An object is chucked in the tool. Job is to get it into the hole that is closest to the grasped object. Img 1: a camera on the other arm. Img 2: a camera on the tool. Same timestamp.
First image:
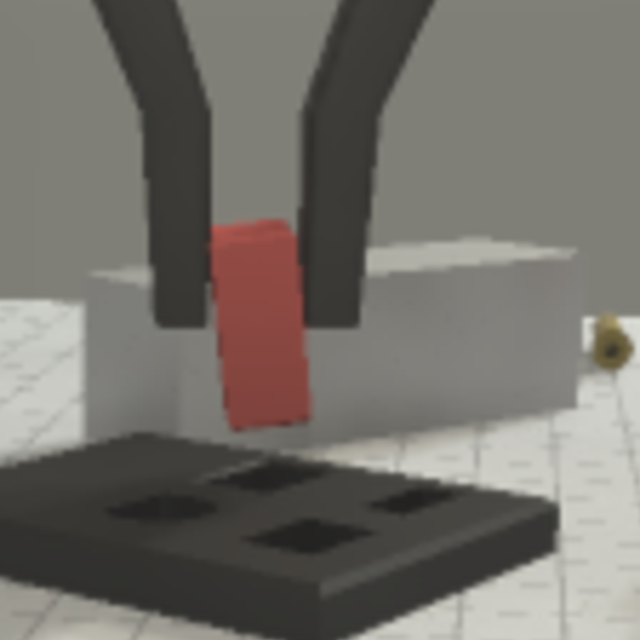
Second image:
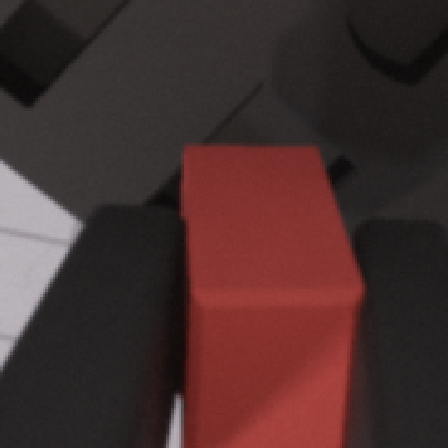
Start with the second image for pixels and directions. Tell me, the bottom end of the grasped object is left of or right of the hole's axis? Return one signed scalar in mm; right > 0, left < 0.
0
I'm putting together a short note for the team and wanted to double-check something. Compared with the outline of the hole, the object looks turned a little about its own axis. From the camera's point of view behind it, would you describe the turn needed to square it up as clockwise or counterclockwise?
Clockwise
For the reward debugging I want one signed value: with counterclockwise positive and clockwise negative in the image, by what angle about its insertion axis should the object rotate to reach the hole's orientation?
-39°
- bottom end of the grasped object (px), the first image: (267, 417)
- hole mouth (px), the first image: (266, 475)
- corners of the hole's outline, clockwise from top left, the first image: (195, 479), (265, 459), (335, 471), (266, 492)
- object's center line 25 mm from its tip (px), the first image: (250, 241)
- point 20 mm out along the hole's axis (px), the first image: (269, 337)
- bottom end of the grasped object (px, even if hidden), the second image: (245, 227)
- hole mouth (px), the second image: (250, 189)
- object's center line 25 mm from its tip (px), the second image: (270, 386)
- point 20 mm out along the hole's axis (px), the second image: (238, 290)
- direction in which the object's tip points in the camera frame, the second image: [-0.19, -0.29, 0.94]
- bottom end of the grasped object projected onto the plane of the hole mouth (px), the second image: (250, 189)
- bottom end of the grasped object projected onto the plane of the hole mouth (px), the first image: (266, 475)
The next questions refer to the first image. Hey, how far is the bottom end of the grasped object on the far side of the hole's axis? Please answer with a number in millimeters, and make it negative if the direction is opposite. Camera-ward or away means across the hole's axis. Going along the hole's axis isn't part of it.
0
